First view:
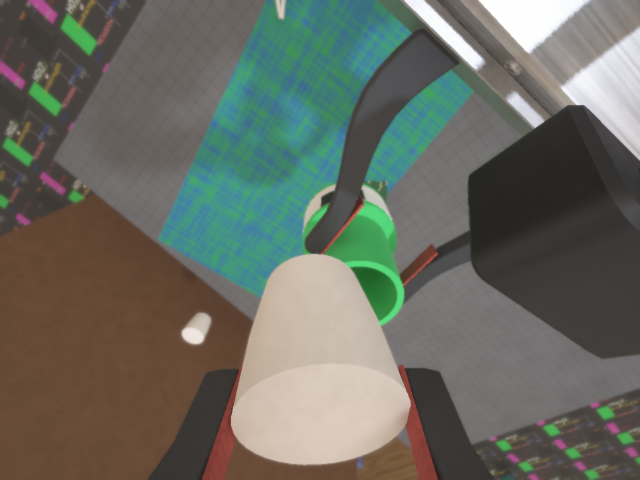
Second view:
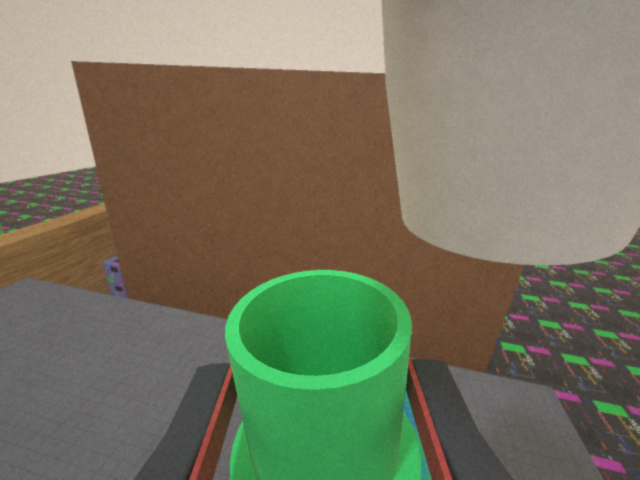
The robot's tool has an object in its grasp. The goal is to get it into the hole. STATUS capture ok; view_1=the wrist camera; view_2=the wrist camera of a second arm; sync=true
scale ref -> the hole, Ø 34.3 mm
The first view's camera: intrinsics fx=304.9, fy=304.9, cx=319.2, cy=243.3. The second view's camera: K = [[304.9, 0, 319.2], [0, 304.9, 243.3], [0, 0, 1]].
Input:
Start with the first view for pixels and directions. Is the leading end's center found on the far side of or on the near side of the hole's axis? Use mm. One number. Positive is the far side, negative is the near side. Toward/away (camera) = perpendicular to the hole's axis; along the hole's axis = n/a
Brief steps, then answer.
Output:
The first view: leading end at [312, 292], hole at [356, 298]
The second view: leading end at [500, 215], hole at [318, 313]
Let g be the gap along the axis, d the offset away from the first view's camera, and s the offset to the right in the first view
s ≈ -15.8 mm
In the first view it looks -3.5 mm out along the axis: 0.68 g + 0.73 d + 0.06 s = -3.5
In the second view it looks 28.6 mm across the axis (right is positive): -0.59 d - 0.81 s = 28.6
Solving: g = 25.0 mm, d = -26.8 mm
Answer: -26.8

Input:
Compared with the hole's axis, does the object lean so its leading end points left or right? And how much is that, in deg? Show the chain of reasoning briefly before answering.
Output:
Leading end at [312, 292]
30 mm back along its center line: [319, 379]
If it were straight, that would be at [308, 380]
The difference has a component of 10.7 px right
At about 4.37 px/mm, that's 10.7 / 4.37 = 2.4 mm
Its back end leans asin(2.4 / 30) = 5° that way, so its leading end points left
Answer: 5 degrees left
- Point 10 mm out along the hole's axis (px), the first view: [359, 316]
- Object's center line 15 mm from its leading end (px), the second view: [519, 109]
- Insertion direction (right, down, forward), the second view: [0.04, 0.91, 0.40]
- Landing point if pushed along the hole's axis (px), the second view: [473, 345]
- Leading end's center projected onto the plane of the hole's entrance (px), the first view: [314, 248]
